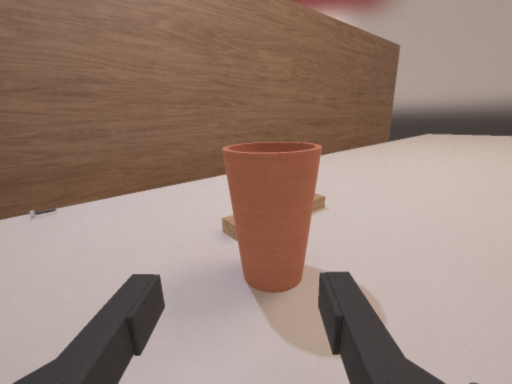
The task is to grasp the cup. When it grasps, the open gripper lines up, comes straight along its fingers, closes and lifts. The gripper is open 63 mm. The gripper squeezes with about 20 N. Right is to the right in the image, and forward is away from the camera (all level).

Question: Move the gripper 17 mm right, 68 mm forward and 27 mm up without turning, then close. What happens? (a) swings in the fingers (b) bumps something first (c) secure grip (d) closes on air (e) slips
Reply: c

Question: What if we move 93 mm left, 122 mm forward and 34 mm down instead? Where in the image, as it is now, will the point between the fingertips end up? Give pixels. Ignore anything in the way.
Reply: (148, 234)
